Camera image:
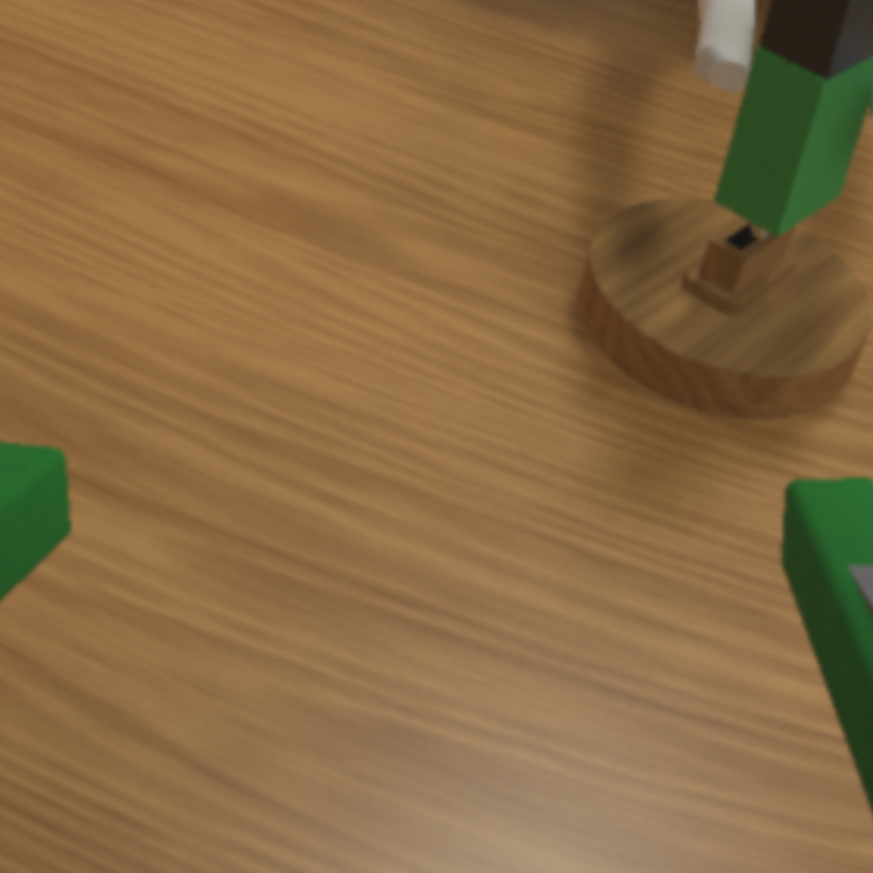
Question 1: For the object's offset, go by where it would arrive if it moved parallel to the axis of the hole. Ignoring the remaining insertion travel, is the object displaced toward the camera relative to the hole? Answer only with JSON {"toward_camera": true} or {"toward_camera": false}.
{"toward_camera": true}
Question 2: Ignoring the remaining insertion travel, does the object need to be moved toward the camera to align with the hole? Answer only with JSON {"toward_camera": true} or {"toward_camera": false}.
{"toward_camera": false}
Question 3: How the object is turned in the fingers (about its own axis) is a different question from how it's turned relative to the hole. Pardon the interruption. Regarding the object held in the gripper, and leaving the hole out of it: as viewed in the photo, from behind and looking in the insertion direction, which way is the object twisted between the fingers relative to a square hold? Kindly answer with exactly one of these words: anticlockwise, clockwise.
clockwise
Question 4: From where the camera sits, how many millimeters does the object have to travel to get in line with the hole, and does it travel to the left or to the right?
2.1 mm, to the left
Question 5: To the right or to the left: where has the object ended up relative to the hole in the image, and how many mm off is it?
To the right, 2.1 mm
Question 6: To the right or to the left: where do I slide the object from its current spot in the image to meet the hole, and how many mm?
To the left, 2.1 mm
